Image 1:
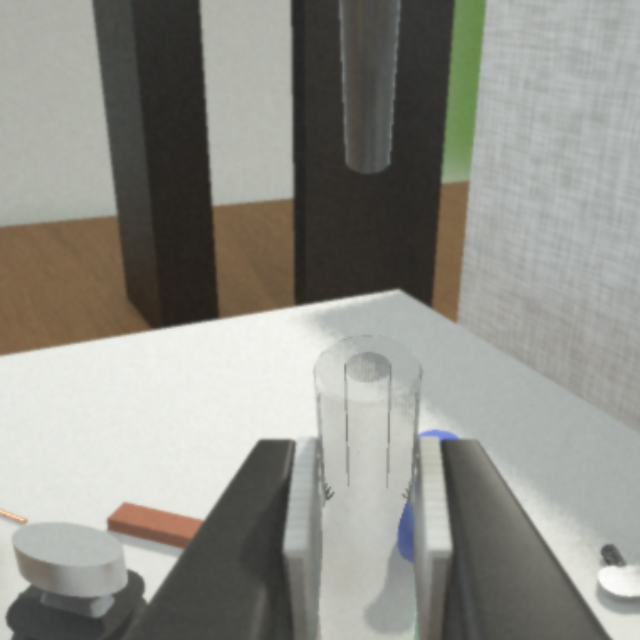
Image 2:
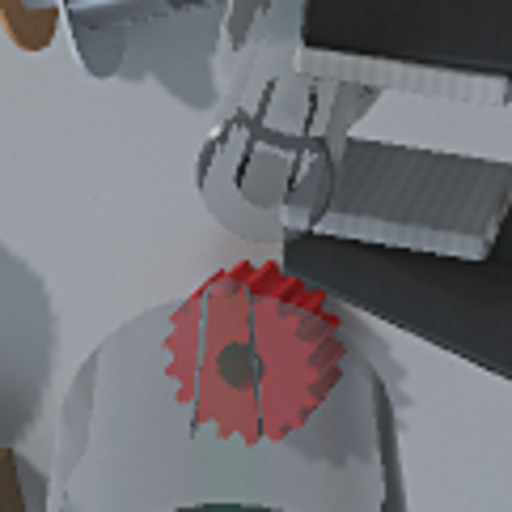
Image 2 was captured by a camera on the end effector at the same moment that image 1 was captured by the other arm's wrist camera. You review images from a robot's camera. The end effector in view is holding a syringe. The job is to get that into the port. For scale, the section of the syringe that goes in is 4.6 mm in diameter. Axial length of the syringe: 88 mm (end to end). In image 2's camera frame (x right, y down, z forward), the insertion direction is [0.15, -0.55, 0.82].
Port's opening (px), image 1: (367, 367)
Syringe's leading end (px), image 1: (367, 160)
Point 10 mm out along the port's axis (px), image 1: (367, 287)
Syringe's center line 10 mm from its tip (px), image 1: (369, 44)
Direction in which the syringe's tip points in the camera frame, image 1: [-0.01, 0.63, 0.78]
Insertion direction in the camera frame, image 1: [0.00, 0.73, 0.69]
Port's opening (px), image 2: (265, 179)
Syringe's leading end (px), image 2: (227, 301)
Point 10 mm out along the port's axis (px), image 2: (249, 229)
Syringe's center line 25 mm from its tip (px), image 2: (226, 477)
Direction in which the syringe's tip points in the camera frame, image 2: [0.02, -0.55, 0.83]
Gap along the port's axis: 23.0 mm
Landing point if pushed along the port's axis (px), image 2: (265, 179)
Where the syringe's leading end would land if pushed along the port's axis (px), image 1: (367, 367)
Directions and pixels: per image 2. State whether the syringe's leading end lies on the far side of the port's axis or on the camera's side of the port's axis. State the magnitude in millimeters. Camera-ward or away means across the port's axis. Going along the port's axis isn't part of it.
0.0 mm
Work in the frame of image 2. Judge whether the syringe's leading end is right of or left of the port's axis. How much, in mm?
0.0 mm
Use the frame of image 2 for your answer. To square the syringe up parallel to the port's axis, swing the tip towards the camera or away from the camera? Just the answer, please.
Towards
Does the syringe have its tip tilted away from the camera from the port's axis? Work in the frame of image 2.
Yes
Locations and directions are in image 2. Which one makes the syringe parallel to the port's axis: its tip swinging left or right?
Right
